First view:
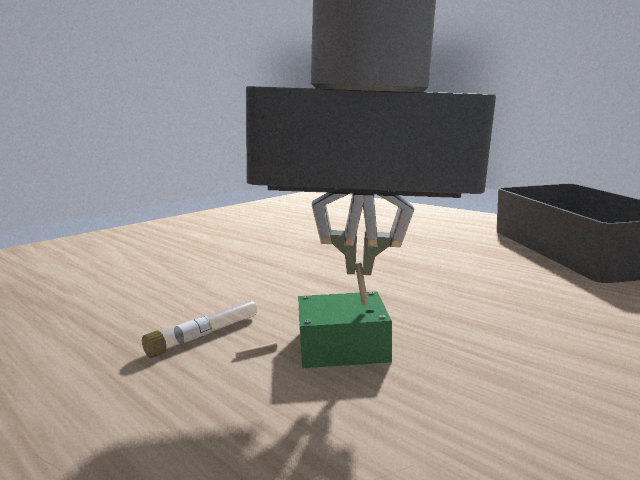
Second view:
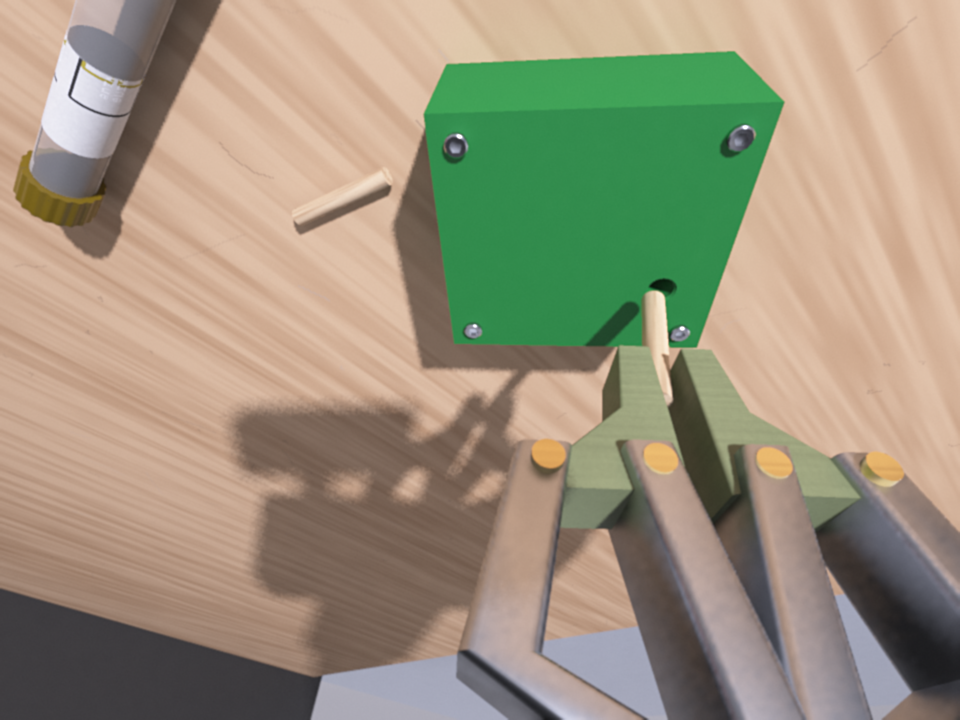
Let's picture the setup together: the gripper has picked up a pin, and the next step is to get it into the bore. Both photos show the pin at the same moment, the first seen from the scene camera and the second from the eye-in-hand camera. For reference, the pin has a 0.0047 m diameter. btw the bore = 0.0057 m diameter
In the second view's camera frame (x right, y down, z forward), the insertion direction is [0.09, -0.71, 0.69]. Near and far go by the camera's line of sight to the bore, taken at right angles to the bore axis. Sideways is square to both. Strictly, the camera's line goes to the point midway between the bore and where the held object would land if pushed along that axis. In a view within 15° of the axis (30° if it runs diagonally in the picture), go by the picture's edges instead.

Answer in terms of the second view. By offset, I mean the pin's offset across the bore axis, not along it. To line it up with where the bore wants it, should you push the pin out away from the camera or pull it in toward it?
Push out
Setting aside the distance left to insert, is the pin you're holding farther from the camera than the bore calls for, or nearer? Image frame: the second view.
Nearer
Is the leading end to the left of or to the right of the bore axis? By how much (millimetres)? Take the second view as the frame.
left, 2.1 mm
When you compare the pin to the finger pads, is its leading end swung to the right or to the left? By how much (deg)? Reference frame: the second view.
right, 12°
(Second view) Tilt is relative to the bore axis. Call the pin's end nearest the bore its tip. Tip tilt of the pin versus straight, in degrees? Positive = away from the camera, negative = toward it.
+6°
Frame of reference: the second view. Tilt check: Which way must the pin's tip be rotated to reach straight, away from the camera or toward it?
The tip must be rotated 6° toward the camera.
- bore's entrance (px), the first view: [369, 311]
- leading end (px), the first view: [365, 304]
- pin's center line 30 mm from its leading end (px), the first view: [358, 262]
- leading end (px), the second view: [653, 300]
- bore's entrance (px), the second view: [661, 290]
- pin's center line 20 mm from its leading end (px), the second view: [655, 361]
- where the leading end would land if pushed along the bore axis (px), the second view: [649, 285]
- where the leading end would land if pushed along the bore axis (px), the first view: [365, 311]
